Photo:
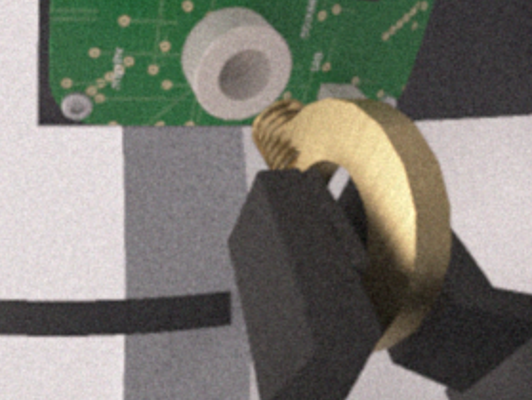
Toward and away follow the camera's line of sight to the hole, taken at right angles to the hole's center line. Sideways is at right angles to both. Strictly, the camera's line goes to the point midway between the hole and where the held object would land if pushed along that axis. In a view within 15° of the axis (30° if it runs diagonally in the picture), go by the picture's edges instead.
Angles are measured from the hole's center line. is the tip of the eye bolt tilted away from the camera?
no
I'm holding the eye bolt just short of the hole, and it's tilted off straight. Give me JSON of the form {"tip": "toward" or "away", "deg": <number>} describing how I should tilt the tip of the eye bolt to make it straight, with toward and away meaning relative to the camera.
{"tip": "away", "deg": 2}
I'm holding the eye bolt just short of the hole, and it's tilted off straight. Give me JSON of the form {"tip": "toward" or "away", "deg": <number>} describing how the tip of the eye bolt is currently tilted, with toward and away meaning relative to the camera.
{"tip": "toward", "deg": 2}
